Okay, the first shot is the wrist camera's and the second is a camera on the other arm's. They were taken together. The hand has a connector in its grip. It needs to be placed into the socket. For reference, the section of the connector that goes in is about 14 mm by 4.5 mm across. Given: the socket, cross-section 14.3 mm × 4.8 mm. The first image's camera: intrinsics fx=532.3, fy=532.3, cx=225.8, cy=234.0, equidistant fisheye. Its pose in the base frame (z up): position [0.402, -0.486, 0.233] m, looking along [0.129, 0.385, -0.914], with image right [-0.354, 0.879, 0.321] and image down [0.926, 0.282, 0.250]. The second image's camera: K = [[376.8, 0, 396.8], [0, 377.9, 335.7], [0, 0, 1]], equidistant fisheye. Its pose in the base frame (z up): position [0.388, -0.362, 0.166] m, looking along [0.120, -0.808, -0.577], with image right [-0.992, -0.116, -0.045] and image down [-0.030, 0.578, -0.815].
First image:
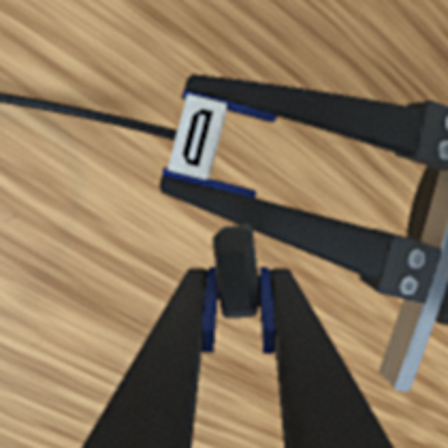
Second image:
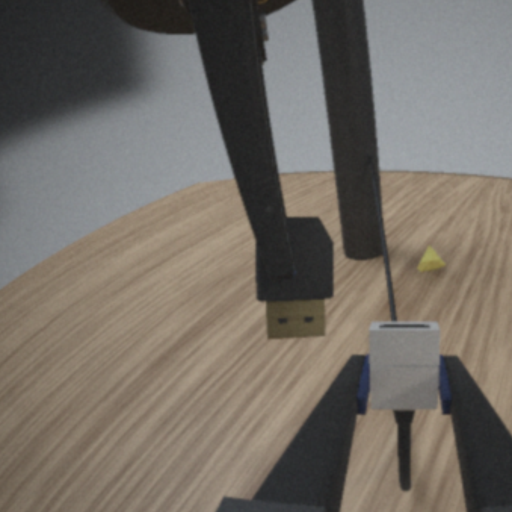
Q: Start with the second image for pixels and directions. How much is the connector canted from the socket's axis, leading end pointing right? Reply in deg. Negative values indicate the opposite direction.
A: -1
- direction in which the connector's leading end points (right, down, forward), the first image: [0.09, -0.11, 0.99]
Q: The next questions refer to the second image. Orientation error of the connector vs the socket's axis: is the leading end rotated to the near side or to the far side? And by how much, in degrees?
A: 4 deg to the near side
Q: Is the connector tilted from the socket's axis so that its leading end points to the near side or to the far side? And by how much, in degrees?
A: 4 deg to the near side
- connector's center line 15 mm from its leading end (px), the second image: (294, 273)
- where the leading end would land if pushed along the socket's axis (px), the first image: (241, 257)
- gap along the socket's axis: 1.6 mm
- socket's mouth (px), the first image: (196, 136)
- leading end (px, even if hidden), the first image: (242, 258)
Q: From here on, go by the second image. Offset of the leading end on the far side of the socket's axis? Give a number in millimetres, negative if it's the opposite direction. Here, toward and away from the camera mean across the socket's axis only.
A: -14.6
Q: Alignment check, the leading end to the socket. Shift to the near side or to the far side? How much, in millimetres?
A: 14.6 mm to the far side
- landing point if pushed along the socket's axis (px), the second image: (296, 343)
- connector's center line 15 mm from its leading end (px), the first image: (238, 269)
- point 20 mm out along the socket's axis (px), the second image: (404, 254)
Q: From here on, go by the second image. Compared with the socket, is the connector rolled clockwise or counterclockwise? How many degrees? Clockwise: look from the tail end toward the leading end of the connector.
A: 22 deg counterclockwise
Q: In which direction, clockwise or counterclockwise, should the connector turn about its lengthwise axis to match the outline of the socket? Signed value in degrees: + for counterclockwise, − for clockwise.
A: -22
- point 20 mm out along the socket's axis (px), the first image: (190, 132)
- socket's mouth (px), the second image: (404, 325)
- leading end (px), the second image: (295, 336)
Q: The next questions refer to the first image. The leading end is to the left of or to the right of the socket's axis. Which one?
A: right
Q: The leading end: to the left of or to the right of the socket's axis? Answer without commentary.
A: right
